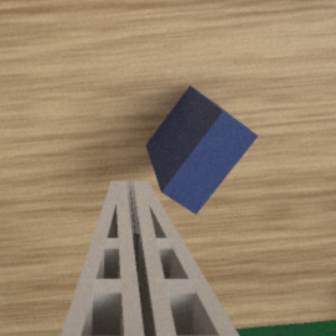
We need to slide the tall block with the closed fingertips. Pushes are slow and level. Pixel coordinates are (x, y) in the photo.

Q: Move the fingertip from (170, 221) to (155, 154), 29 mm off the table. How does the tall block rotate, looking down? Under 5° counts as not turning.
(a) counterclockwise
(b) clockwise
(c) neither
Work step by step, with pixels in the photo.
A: In the photo, it goes mostly up.
The center of mass is at (192, 141). Projected to the push's height, it's at (188, 135).
The push's line passes left of the center of mass.
Pushing up, left of the center of mass, turns it clockwise.
Answer: b
